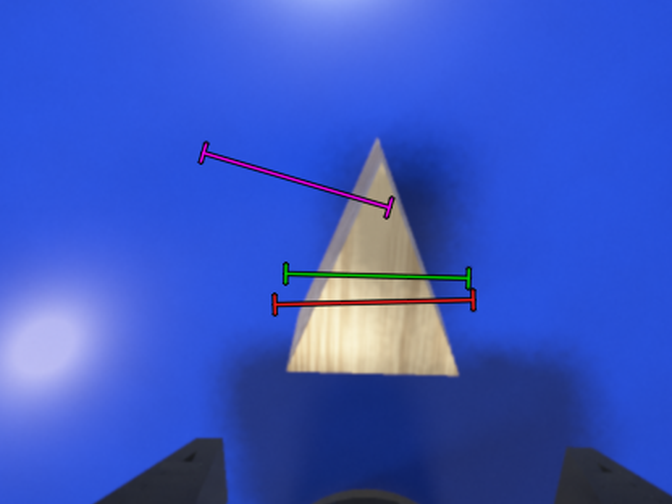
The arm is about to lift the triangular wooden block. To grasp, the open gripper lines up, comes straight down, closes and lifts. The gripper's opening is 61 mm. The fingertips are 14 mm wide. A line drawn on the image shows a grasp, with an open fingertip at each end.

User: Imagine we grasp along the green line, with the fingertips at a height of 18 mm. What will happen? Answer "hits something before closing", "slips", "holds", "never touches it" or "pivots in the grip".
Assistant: holds
